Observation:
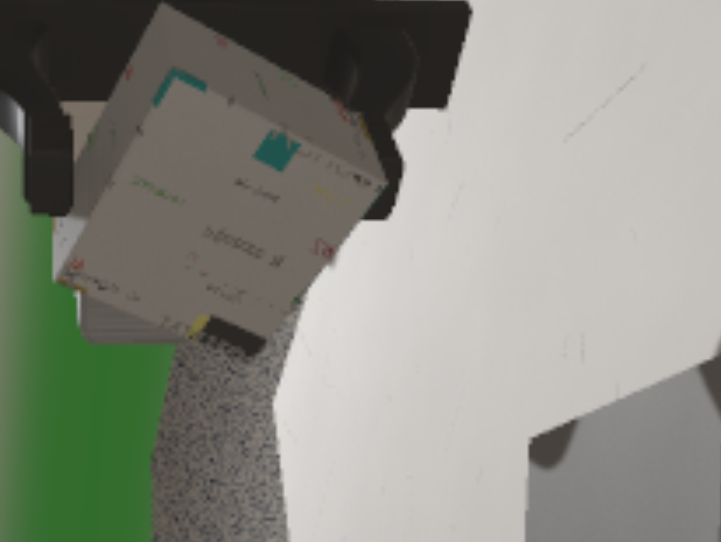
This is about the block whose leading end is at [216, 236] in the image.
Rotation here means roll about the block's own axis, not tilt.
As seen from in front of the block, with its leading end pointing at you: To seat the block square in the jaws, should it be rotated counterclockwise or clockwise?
counterclockwise
